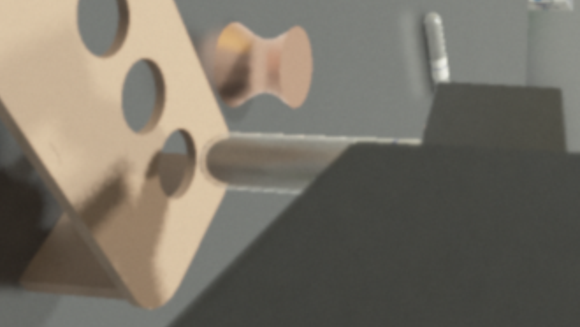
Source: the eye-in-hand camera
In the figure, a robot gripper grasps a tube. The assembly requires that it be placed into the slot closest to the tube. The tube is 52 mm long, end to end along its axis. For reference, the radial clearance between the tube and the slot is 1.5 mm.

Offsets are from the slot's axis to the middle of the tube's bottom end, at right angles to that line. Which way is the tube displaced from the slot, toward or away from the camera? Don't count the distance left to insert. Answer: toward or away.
toward

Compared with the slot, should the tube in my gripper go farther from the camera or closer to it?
It should go farther from the camera.

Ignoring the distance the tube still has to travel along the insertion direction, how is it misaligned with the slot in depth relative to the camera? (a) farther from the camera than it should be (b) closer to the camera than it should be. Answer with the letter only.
b

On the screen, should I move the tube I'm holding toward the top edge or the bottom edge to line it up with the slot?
bottom

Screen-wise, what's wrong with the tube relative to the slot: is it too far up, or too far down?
It's too far up on the screen.

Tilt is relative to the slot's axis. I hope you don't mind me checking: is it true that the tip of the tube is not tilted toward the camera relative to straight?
Yes

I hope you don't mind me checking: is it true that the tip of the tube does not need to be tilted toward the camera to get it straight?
No
